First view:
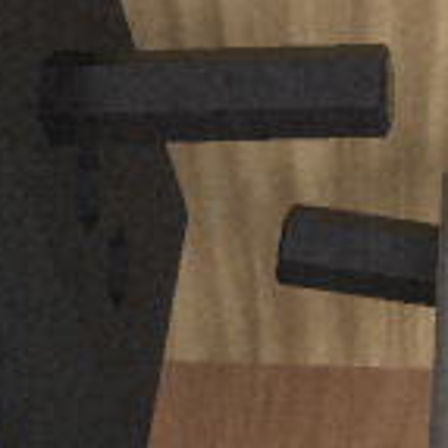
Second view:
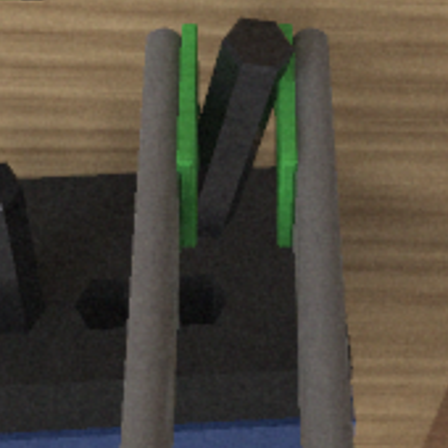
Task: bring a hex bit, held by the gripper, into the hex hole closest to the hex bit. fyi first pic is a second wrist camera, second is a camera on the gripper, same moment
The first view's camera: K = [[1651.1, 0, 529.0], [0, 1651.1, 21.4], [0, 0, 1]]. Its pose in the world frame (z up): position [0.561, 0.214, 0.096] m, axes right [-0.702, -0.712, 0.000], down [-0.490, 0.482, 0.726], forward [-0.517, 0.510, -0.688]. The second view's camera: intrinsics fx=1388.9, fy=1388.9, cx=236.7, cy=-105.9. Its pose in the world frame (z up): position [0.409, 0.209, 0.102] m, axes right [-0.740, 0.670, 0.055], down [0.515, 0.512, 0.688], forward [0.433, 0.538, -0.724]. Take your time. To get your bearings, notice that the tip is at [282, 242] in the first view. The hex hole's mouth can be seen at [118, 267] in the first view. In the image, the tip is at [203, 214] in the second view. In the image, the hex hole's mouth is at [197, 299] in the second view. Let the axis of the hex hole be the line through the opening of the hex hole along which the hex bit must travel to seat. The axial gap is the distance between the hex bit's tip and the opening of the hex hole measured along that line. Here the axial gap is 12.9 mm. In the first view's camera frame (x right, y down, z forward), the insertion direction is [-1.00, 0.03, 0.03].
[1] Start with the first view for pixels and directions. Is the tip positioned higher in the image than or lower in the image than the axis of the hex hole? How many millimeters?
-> Higher, 1.7 mm

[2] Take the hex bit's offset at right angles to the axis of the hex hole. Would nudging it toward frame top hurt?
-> Yes

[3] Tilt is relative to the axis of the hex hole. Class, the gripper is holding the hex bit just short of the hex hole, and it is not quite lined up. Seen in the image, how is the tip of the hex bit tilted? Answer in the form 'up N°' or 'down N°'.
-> up 10°

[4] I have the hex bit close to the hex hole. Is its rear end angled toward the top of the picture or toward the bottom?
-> Bottom

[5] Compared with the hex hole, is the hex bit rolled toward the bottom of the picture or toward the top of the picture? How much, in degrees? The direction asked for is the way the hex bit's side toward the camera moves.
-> Up, 3 degrees

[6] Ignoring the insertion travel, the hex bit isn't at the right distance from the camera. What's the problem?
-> It's too far from the camera.

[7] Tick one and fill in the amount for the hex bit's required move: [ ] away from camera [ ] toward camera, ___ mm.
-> Toward camera, 2.4 mm
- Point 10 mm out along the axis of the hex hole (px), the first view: [240, 264]
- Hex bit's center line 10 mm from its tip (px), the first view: [402, 260]
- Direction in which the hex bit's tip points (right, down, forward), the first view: [-0.99, -0.15, -0.03]
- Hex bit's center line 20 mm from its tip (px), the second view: [235, 115]
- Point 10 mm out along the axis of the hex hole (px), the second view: [195, 251]
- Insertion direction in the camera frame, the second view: [0.00, 0.72, 0.69]
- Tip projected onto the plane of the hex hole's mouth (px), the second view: [205, 277]
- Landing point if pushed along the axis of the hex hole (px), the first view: [126, 246]
